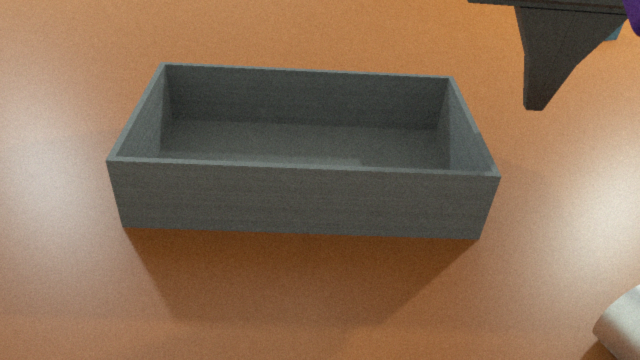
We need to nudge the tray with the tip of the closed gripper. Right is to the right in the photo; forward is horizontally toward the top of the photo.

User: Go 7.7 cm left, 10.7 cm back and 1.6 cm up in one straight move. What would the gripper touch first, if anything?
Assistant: Nothing
